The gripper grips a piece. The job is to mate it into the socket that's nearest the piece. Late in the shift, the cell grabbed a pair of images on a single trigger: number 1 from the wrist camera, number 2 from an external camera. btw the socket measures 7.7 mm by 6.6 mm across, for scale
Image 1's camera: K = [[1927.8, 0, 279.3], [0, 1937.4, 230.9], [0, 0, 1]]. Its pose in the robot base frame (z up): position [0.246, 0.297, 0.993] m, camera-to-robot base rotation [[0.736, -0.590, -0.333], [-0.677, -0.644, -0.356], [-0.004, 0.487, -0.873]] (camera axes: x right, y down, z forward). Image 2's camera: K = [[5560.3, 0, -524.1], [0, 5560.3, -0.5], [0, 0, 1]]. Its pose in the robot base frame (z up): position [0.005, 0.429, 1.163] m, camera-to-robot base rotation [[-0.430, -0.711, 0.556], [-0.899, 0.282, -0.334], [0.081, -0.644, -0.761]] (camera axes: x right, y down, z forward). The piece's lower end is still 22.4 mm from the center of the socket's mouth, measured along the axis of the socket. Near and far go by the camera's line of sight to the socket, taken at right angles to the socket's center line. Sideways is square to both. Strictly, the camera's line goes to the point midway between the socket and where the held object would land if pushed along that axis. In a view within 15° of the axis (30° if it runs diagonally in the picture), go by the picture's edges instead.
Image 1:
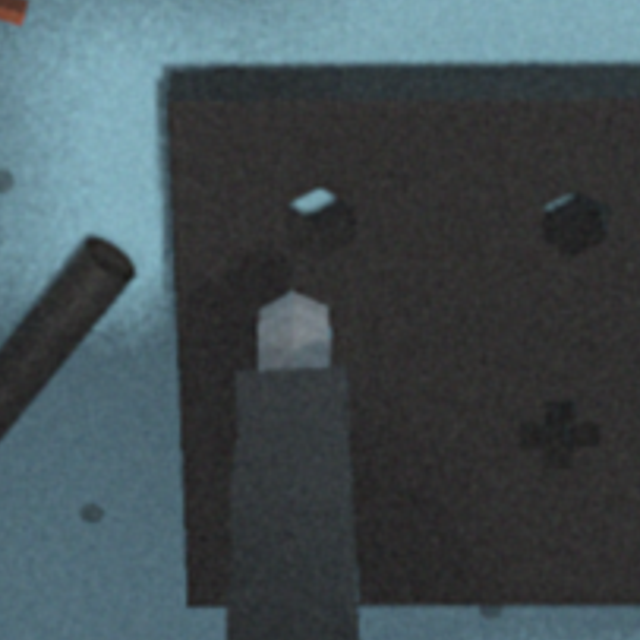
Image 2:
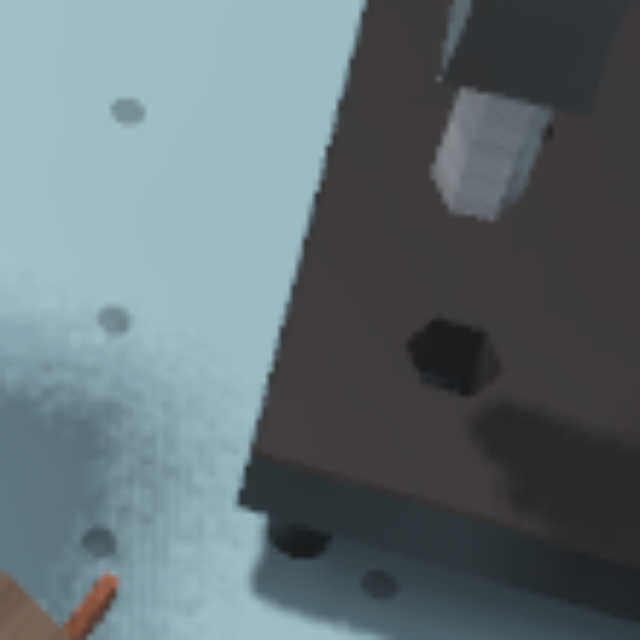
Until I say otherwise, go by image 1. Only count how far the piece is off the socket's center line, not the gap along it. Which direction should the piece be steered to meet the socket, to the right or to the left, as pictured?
It should be steered to the right.

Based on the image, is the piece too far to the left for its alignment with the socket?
Yes

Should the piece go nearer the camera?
No

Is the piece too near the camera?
Yes
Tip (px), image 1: (294, 323)
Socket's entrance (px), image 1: (319, 224)
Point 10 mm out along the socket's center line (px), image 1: (321, 278)
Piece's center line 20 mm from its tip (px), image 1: (295, 464)
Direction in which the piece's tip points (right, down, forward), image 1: [0.00, -0.49, 0.87]
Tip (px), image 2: (475, 187)
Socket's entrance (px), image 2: (454, 357)
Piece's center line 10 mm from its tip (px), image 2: (506, 100)
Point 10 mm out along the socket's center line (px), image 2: (483, 277)
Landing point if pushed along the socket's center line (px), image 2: (410, 371)
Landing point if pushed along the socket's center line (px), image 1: (294, 198)

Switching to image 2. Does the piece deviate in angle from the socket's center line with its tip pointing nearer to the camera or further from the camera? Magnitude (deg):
0°

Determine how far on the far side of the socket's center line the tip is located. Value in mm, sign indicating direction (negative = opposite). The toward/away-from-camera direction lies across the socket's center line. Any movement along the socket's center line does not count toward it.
-2.7

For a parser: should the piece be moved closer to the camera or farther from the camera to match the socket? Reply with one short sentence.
It should be moved farther from the camera.
